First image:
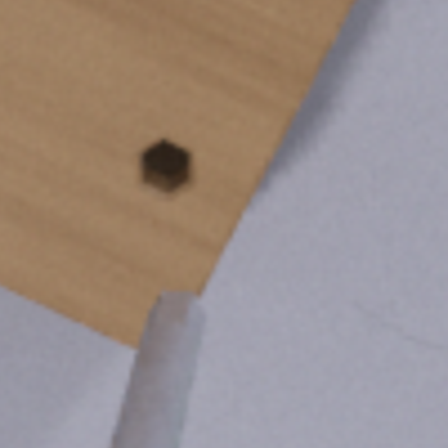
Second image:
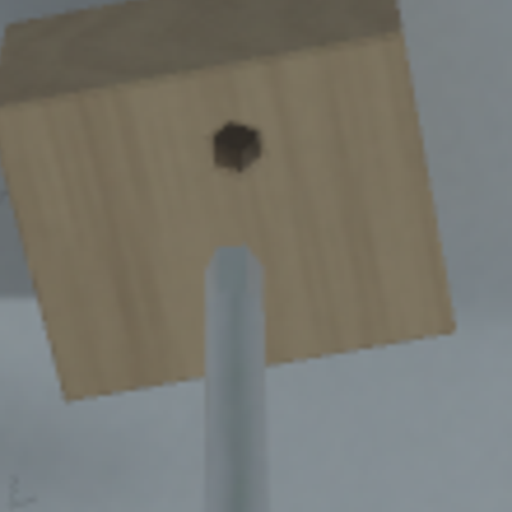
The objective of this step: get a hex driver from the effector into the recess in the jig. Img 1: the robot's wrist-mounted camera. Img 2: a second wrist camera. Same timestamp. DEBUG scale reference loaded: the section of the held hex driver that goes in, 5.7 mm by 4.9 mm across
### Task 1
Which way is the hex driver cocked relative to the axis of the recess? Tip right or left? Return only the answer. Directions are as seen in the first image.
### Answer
right

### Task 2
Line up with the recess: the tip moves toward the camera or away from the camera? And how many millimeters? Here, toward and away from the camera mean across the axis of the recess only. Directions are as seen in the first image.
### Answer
2 mm toward

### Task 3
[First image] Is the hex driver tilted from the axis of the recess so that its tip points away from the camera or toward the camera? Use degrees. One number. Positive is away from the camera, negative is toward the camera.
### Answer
1

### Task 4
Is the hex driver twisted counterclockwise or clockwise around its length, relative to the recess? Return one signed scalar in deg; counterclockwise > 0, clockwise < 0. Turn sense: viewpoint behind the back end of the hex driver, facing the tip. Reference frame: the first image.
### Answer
24

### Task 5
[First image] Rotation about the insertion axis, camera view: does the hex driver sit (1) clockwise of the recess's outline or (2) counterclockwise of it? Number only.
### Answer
2

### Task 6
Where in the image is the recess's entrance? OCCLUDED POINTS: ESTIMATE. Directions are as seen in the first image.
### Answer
(164, 168)

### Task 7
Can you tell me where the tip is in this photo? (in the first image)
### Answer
(177, 313)

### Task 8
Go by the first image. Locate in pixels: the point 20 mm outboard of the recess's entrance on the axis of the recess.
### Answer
(154, 226)

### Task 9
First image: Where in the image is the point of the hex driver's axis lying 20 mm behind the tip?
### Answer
(158, 390)

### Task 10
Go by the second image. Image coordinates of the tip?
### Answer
(234, 266)

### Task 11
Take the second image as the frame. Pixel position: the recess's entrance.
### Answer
(235, 149)

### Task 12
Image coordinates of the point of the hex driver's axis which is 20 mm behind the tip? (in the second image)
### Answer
(235, 369)

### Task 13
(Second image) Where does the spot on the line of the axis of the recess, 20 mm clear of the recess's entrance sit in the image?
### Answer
(235, 222)

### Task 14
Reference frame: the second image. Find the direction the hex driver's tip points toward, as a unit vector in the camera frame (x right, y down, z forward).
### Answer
[-0.01, -0.49, 0.87]

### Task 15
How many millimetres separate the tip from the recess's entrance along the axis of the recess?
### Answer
39 mm

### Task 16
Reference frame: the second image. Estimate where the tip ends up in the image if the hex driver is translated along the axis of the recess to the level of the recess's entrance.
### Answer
(233, 116)

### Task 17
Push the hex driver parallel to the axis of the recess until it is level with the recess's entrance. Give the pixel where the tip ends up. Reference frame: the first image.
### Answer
(195, 189)

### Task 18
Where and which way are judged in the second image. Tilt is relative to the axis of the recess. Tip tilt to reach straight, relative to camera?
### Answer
2° away from the camera.
